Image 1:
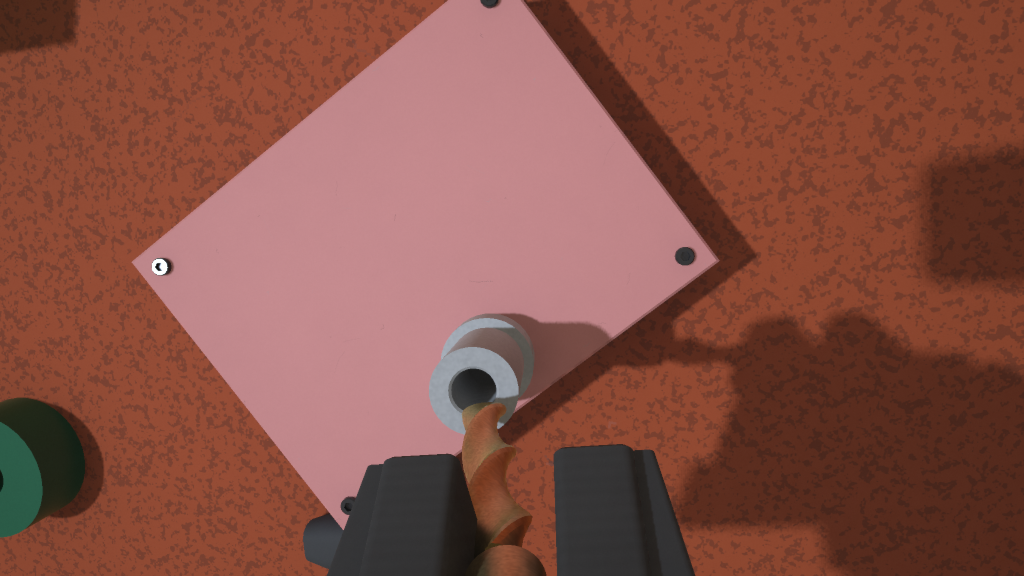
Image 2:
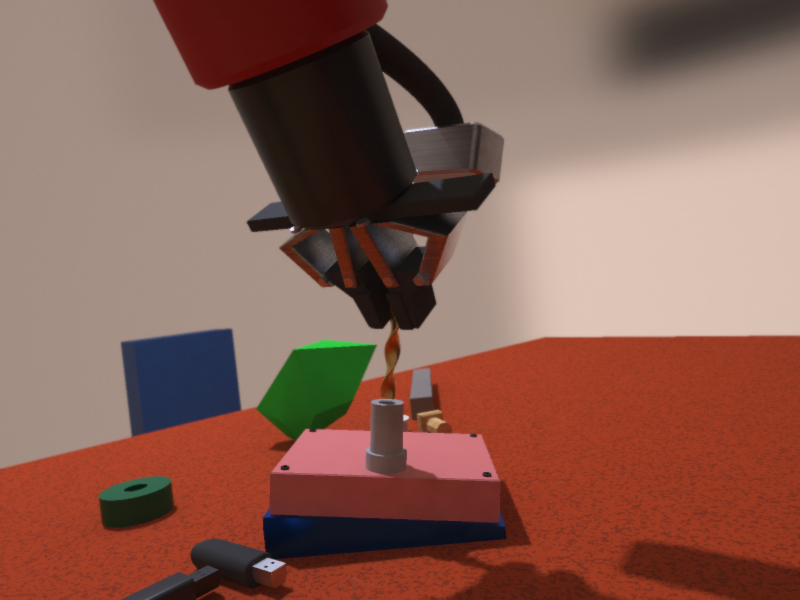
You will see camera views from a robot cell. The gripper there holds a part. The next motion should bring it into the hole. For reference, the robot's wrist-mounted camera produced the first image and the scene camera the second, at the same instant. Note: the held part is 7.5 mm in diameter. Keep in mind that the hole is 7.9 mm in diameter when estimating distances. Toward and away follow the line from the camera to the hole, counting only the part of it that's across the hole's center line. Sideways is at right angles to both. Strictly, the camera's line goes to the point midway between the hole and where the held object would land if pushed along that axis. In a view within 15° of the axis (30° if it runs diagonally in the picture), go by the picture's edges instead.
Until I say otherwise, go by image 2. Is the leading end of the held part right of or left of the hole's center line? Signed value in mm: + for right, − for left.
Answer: -0.1

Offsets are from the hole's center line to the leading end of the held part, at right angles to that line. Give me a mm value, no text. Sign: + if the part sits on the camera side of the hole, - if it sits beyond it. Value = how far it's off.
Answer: 3.4

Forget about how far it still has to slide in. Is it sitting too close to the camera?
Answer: Yes

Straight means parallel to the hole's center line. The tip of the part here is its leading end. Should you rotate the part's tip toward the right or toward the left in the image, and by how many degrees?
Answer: Toward the right, 5°

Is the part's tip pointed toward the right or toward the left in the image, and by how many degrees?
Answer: Toward the left, 5°

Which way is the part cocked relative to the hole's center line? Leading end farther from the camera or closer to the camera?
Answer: farther

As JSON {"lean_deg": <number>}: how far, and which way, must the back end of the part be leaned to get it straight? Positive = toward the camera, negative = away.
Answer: {"lean_deg": -7}

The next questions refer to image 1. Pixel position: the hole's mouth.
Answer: (473, 391)

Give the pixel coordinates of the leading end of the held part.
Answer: (484, 412)

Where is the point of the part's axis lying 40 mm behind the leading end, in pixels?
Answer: (498, 532)

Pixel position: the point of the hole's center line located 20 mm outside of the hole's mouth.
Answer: (456, 426)

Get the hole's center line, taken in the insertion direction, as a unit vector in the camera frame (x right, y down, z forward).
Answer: [0.05, -0.08, 1.00]

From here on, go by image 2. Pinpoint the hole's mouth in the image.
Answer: (387, 402)

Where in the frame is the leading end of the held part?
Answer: (387, 397)

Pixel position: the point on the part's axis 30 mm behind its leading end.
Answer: (394, 334)

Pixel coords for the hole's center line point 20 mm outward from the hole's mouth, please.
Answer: (388, 360)

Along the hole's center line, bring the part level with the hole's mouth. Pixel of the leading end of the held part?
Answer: (387, 403)

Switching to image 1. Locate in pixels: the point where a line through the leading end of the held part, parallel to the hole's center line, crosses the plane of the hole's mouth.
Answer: (486, 407)
